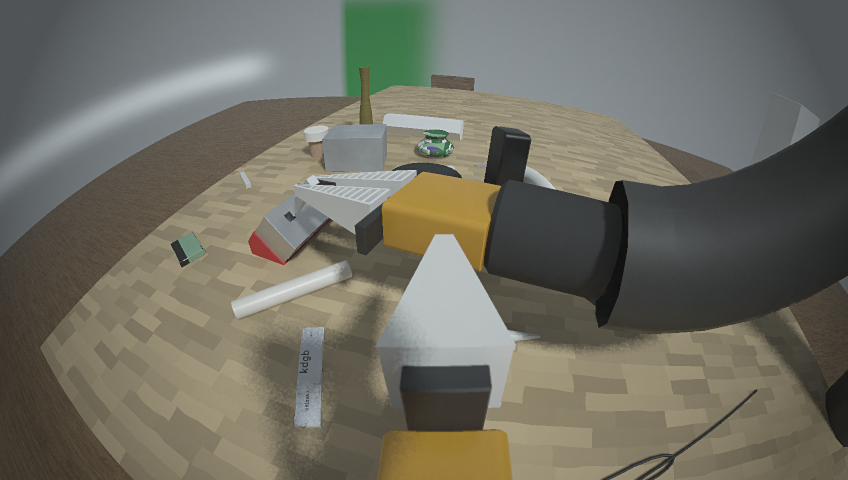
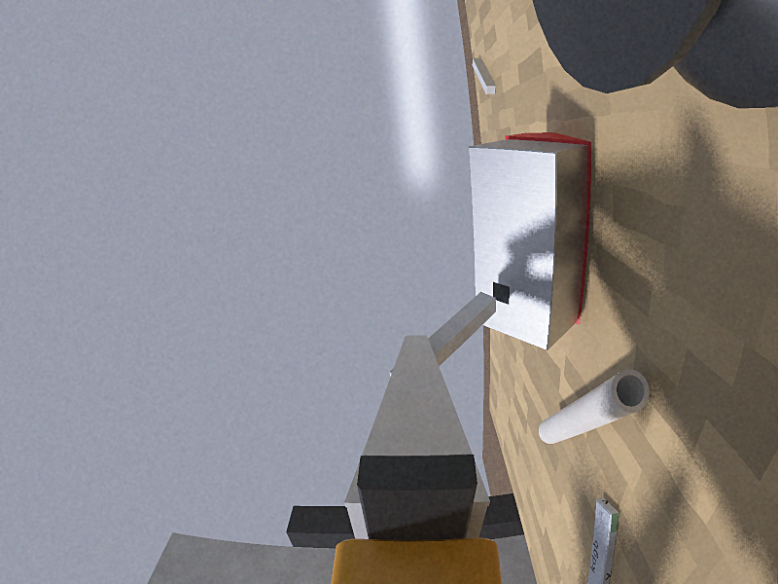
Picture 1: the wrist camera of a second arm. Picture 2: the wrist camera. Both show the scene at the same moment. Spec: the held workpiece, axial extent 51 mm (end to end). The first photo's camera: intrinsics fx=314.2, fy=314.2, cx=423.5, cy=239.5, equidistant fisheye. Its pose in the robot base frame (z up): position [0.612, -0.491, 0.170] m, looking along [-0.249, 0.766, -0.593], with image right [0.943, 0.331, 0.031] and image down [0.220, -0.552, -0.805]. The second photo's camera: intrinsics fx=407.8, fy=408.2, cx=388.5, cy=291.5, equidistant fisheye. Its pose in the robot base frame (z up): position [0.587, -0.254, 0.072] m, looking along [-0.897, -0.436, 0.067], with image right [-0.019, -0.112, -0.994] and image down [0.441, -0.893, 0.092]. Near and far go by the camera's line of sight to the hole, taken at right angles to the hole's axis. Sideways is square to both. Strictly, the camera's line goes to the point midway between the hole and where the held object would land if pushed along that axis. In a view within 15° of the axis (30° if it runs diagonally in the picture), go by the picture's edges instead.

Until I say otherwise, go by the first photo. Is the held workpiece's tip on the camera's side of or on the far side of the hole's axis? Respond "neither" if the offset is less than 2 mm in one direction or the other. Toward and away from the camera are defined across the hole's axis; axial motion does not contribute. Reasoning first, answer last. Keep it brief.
The first photo: tip at (294, 211), hole at (289, 216)
The second photo: tip at (489, 301), hole at (501, 293)
Let g be the gap along the axis, d the offset away from the first photo's camera, and s the offset to the right in the first photo
s ≈ 0.3 mm
In the first photo it looks 5.5 mm out along the axis: 0.61 g + 0.79 d = 5.5
In the second photo it looks 5.7 mm out along the axis: 0.67 g - 0.37 d - 0.64 s = 5.7
Solving: g = 8.9 mm, d = 0.1 mm
Answer: neither
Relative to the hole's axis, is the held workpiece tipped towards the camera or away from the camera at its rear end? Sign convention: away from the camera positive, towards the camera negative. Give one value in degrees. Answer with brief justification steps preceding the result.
Tip at (294, 211)
50 mm back along its center line: (312, 181)
If it were straight, that would be at (320, 174)
The difference has a component of 9.1 px towards the camera
At about 1.0 px/mm, that's 9.1 / 1.0 = 9.1 mm
Its rear end leans asin(9.1 / 50) = 10° that way, so its tip points away from the camera
Answer: -10
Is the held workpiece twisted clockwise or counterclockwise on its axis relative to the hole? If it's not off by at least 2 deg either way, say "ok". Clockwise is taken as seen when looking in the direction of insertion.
clockwise
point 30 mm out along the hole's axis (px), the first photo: (303, 196)
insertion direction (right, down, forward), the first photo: [-0.66, 0.44, 0.61]
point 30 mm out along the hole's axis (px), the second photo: (453, 324)
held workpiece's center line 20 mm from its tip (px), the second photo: (457, 330)
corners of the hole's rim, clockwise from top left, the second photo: (493, 281), (509, 286), (509, 304), (493, 299)
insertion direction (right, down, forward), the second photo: [0.74, -0.37, 0.56]
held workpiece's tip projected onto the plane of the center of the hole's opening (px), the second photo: (501, 292)
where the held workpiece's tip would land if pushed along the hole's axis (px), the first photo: (290, 216)
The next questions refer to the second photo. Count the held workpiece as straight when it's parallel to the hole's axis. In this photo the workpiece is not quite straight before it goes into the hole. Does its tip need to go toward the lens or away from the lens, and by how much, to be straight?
Away from the lens, 7°
